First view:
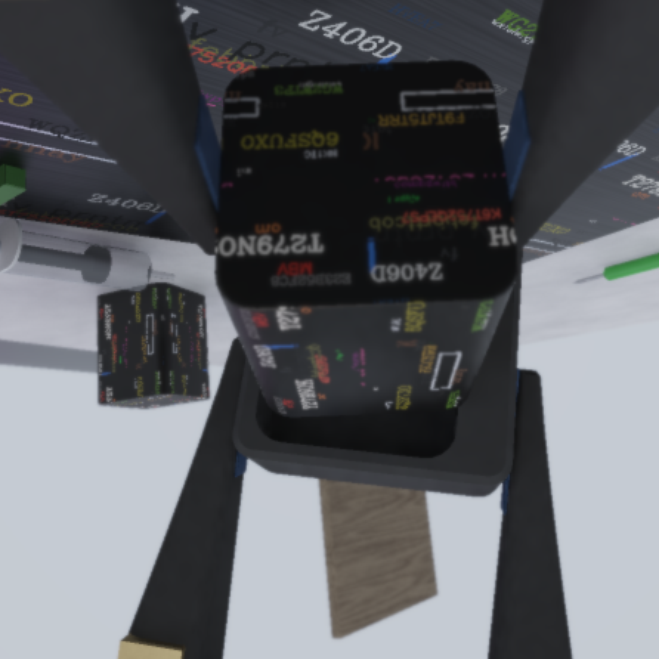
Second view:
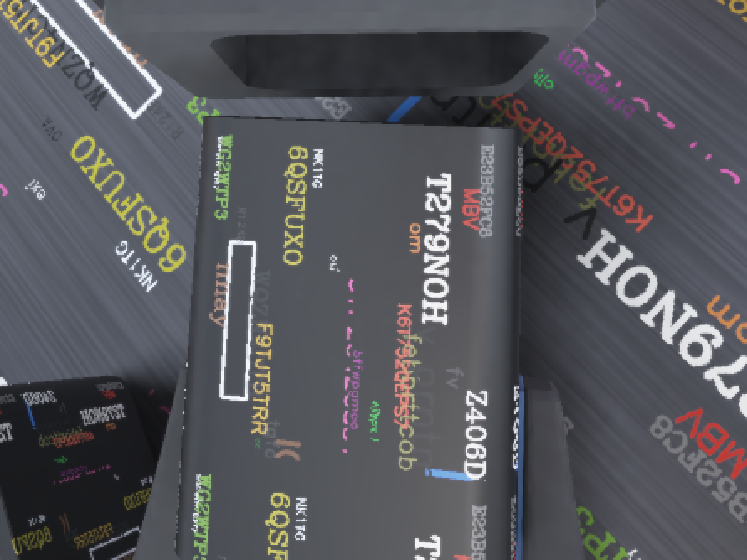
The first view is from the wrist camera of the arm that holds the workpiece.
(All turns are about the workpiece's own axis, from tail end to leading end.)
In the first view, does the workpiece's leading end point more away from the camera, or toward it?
away

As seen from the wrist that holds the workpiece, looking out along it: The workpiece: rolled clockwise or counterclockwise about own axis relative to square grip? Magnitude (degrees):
counterclockwise, 2°

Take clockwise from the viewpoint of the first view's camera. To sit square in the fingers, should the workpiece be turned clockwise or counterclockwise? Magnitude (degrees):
clockwise, 2°
